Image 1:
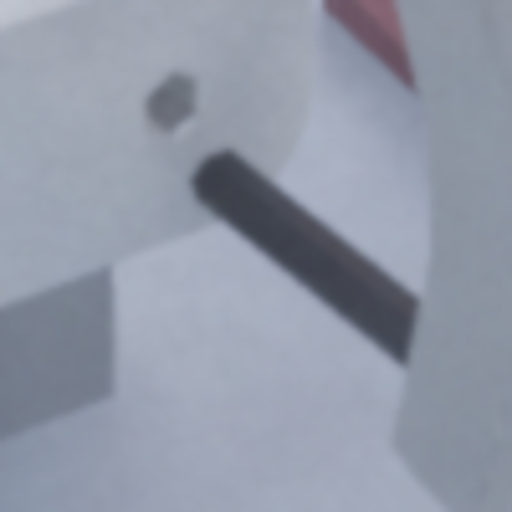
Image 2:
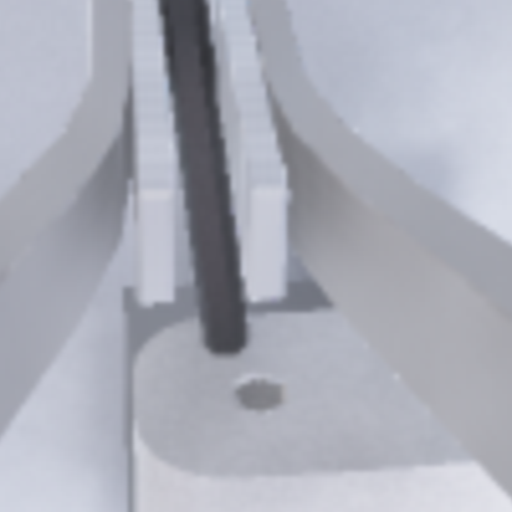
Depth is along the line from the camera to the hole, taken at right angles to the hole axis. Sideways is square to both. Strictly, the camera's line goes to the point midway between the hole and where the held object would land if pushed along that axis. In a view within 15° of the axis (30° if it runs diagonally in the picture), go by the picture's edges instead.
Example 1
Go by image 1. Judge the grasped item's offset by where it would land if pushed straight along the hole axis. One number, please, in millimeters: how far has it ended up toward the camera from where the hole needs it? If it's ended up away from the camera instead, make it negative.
-6 mm
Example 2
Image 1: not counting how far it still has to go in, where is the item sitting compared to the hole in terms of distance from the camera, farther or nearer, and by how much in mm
farther, 6 mm
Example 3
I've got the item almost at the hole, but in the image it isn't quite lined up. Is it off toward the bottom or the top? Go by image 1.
bottom
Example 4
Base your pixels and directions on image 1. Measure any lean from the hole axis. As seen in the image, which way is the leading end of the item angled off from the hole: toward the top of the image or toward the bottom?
top
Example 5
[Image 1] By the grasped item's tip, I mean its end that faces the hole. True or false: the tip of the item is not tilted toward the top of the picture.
False
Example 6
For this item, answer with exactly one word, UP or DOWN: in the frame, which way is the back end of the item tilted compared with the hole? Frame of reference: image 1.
DOWN
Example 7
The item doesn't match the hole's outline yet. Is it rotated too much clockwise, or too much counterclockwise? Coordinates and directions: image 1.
It's rotated too much counterclockwise.
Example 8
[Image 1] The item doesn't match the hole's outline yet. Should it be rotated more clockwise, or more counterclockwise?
It should be rotated more clockwise.
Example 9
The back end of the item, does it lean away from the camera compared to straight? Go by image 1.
Yes
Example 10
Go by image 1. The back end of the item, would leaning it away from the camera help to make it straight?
No
